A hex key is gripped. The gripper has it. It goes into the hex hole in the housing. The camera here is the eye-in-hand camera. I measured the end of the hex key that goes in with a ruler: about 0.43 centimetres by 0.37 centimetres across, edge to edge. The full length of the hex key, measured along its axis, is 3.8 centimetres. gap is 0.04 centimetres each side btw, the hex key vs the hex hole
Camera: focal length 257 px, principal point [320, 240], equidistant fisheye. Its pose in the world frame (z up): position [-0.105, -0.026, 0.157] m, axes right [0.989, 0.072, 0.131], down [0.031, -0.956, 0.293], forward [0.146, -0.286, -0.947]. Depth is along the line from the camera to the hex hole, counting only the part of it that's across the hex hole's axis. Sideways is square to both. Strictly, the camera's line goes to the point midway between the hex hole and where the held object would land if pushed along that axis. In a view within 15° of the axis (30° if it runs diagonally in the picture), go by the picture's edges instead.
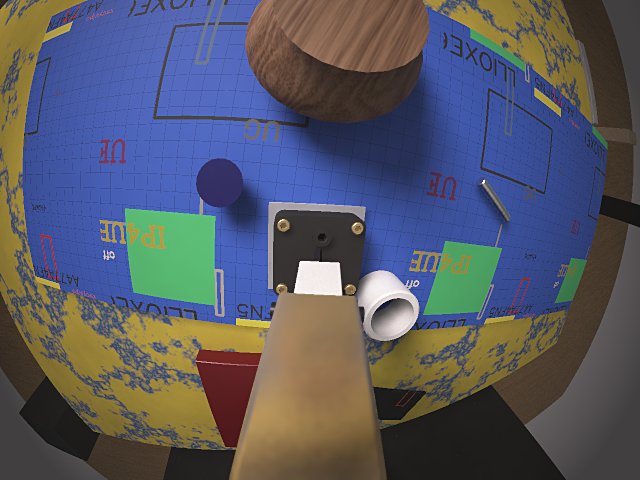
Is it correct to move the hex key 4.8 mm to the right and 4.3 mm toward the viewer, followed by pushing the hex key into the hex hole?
No. Tilt the hex key's tail end 12° to the right and 7° toward the viewer, pivoting on its tip. Twist it 2° clockwise, as seen from its tail end. Then make that move, and slide it straight in.

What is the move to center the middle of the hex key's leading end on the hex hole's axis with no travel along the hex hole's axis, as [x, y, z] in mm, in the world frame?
[2.4, 5.9, 0.0]

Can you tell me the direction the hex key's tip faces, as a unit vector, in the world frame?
[0.14, 0.20, -0.97]

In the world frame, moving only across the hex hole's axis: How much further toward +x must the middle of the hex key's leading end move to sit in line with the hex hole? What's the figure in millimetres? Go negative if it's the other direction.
+2.4

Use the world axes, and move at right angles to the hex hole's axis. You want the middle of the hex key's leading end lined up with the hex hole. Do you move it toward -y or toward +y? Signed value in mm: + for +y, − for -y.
+5.9

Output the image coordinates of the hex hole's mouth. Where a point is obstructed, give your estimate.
[322, 238]

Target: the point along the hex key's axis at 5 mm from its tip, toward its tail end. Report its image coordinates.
[318, 255]

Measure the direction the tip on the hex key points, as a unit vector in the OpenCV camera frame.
[0.03, -0.47, 0.88]

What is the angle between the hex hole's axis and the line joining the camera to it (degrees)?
19°

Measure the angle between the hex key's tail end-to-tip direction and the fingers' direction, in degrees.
0°

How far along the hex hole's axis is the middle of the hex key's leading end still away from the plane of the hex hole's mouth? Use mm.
4.5 mm

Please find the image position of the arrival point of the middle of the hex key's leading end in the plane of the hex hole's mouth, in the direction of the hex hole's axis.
[317, 248]
